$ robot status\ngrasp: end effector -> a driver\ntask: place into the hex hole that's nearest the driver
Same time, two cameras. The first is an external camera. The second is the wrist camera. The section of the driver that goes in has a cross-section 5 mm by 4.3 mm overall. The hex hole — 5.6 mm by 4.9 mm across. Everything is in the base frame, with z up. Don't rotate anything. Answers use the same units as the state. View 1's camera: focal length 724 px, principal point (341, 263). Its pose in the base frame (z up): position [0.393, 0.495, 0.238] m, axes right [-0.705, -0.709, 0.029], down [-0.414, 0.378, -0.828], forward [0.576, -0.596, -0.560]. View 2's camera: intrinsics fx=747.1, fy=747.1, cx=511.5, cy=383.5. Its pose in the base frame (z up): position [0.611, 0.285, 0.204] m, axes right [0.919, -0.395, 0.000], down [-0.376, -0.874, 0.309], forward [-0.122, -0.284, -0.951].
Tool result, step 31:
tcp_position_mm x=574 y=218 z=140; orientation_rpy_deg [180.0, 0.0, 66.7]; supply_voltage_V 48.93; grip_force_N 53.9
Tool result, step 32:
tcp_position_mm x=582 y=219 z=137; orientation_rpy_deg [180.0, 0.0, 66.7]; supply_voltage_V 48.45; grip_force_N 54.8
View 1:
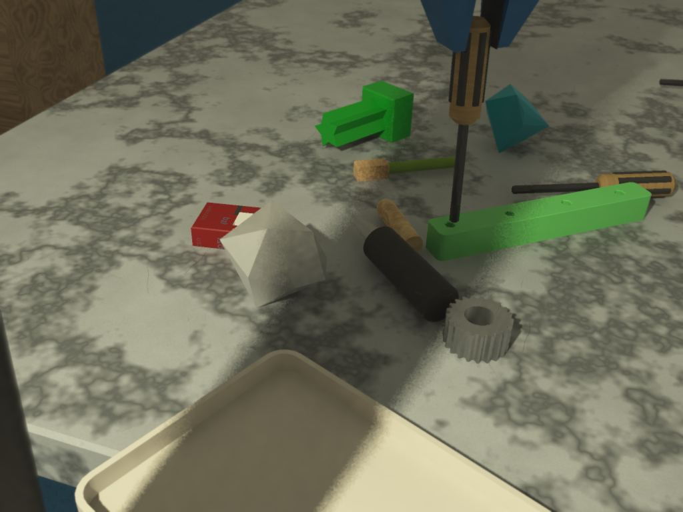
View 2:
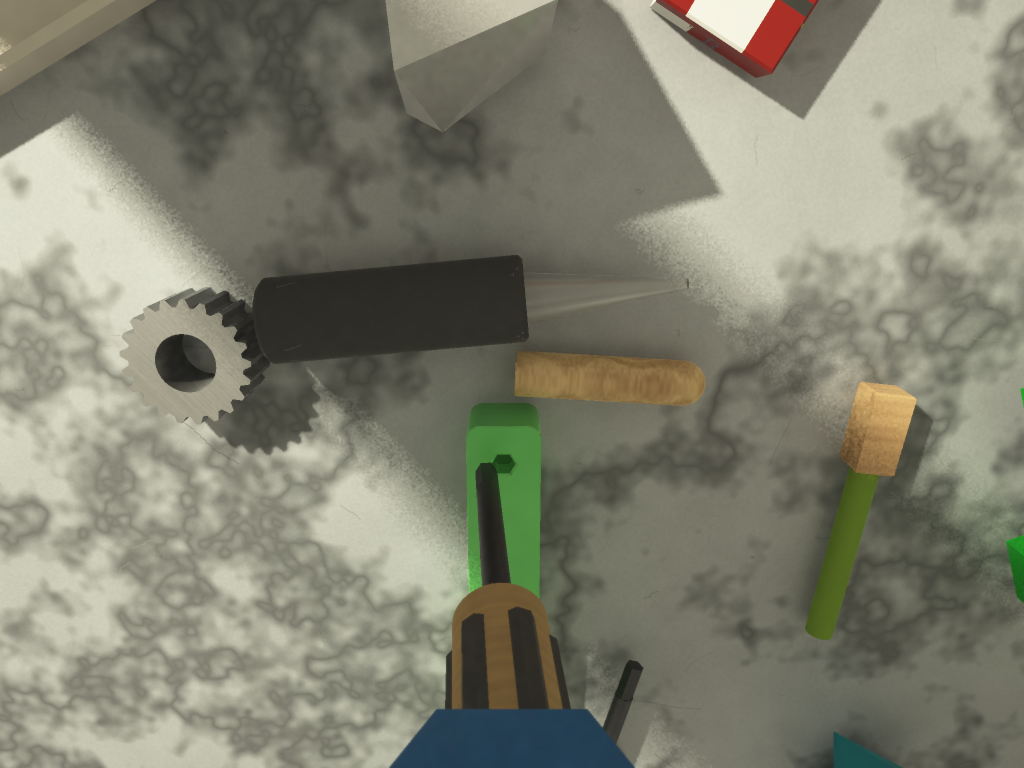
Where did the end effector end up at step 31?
x=574 y=218 z=140
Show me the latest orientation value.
[180.0, 0.0, 66.7]
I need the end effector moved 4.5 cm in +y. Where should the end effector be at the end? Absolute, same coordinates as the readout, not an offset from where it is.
x=582 y=264 z=137
